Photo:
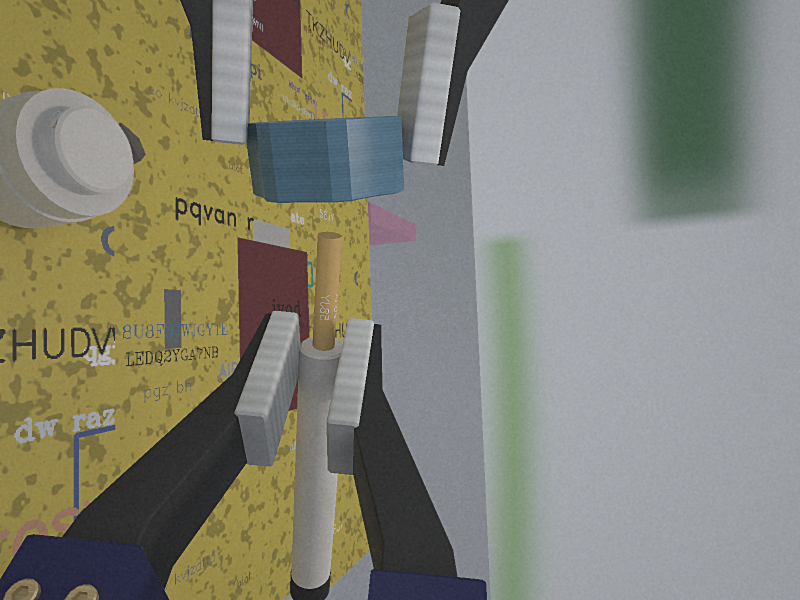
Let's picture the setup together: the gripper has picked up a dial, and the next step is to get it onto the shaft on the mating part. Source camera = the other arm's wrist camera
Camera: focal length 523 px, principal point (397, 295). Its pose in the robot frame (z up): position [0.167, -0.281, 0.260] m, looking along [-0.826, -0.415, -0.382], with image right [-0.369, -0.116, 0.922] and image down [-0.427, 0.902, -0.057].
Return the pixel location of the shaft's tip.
(329, 235)
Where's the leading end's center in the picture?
(331, 190)
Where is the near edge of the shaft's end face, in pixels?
(329, 238)
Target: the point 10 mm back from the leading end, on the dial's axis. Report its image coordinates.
(327, 142)
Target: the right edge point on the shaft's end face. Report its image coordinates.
(341, 236)
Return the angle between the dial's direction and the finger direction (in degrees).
10°
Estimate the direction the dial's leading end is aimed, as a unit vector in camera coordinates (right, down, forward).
[0.04, 0.94, 0.34]
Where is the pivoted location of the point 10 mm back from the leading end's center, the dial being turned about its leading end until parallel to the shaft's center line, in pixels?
(334, 143)
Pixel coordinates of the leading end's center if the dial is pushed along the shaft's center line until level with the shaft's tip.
(329, 232)
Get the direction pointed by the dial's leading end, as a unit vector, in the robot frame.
[-0.69, 0.71, -0.14]
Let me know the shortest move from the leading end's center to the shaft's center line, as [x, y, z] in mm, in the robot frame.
[0.9, 1.3, 0.9]
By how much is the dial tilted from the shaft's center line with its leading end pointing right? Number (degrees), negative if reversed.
+8
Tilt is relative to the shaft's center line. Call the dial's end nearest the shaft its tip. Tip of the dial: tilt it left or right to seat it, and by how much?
Left by 8°
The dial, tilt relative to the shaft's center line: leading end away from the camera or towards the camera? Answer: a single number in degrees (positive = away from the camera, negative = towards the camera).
-4
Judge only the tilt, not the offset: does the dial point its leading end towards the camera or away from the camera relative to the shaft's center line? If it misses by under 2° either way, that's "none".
Towards
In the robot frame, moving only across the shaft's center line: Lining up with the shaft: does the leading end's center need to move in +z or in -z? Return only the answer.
+z
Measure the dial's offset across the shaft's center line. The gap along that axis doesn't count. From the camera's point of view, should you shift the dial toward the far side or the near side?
The near side
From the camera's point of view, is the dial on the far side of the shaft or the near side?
The far side
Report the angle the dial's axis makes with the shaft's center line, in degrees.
9°
